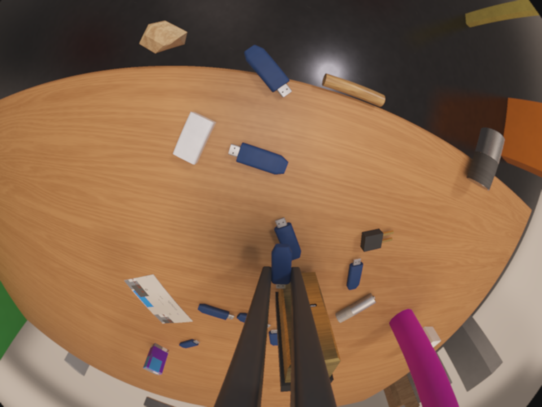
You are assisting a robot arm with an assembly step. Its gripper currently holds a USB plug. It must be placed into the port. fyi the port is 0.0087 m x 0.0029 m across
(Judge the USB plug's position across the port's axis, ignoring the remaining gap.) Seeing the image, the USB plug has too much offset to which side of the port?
The left
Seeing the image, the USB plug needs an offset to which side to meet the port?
The right
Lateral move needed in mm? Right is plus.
26 mm
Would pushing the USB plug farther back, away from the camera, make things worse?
Yes
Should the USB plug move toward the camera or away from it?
toward
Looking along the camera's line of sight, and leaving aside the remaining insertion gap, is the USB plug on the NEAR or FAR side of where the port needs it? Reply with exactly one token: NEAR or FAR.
FAR
